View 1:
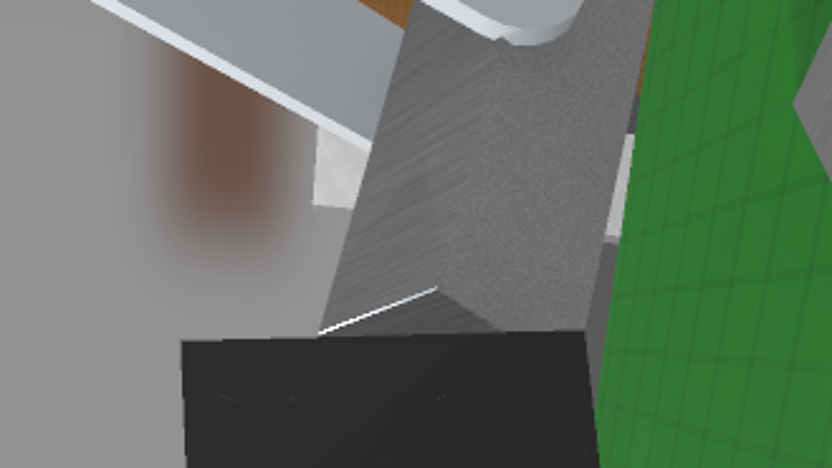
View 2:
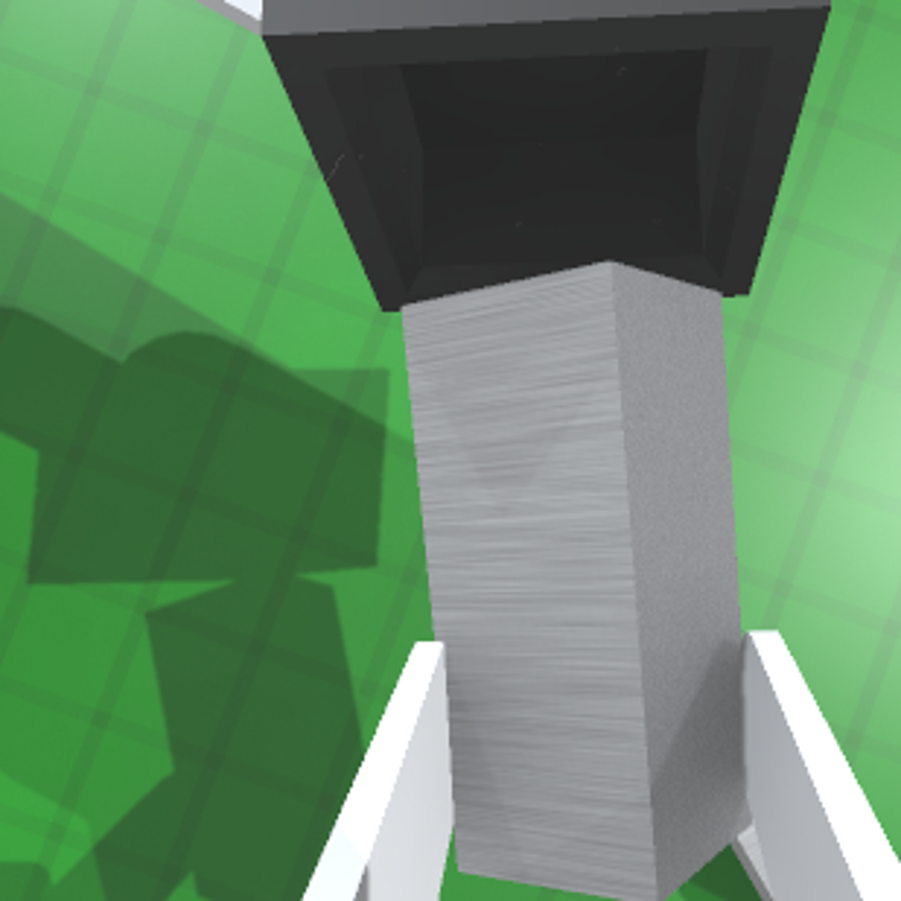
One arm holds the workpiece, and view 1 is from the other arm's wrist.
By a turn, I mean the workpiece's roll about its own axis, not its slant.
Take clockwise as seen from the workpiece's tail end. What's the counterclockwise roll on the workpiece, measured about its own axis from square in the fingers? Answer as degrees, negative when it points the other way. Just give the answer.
31
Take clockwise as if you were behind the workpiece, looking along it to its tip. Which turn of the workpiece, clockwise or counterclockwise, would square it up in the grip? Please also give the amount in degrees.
Clockwise, 31 degrees
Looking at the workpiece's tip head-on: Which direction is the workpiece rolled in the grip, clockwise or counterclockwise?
Clockwise
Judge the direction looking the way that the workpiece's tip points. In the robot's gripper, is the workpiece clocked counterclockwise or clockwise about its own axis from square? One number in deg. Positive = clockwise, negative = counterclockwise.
-31
